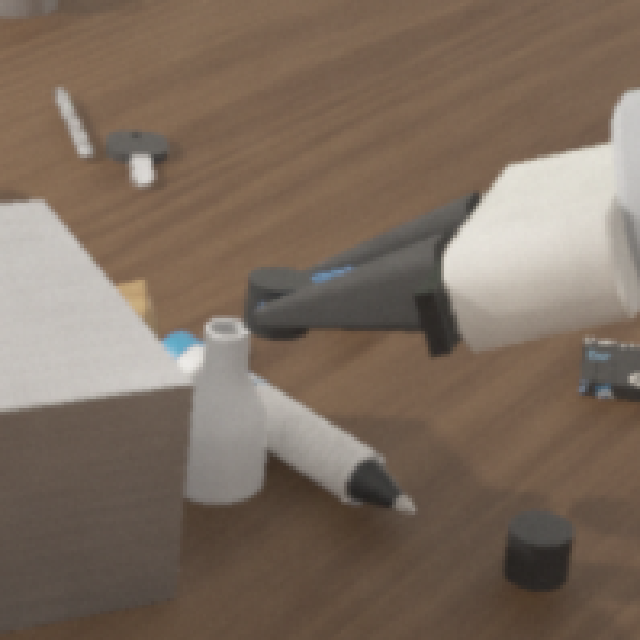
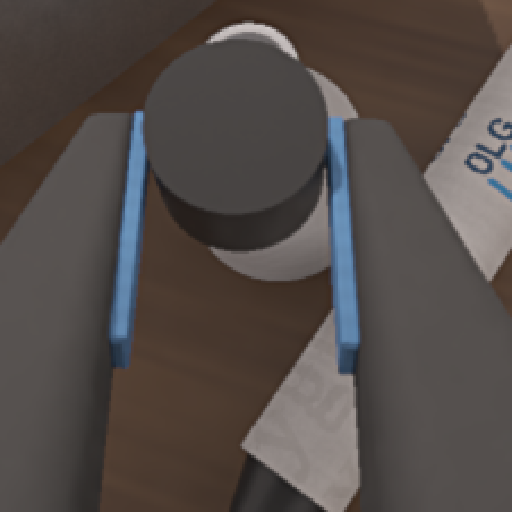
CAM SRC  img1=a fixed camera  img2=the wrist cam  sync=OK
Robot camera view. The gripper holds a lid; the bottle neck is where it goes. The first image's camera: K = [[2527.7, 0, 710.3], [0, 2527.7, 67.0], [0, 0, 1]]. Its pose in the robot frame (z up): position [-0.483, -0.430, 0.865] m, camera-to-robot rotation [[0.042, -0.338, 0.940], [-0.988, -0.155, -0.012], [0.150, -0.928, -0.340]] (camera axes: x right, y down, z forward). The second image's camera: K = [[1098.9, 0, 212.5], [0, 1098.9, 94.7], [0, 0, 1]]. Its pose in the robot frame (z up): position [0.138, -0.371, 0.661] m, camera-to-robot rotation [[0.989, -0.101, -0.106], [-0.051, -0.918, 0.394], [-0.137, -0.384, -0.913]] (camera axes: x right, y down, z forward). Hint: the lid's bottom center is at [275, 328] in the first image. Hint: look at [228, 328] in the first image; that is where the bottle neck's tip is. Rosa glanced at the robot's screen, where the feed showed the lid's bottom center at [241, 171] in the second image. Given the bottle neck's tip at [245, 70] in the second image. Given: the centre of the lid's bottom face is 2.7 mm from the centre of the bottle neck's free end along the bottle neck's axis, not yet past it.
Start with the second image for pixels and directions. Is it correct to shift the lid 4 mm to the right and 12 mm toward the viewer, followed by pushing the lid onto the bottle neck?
Not yet. That move goes the wrong way. Swing the lid's top 4° to the left, pivoting on its bottom. Move the lid 4 mm to the right and 12 mm away from the viewer. Then push it straight on.
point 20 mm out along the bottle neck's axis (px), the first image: [234, 261]
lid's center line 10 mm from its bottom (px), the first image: [279, 293]
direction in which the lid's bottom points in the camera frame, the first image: [-0.16, 0.95, 0.27]
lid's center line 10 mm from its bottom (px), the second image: [237, 139]
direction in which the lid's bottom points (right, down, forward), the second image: [0.06, 0.38, 0.92]
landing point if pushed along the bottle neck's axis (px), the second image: [243, 179]
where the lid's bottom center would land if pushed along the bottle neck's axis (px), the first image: [274, 337]
